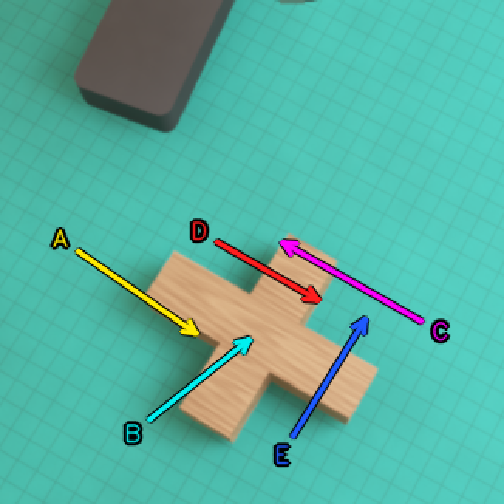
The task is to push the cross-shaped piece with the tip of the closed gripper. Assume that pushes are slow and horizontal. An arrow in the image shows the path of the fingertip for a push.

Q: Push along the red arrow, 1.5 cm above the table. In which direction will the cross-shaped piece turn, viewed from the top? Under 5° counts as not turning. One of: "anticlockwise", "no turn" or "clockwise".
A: clockwise
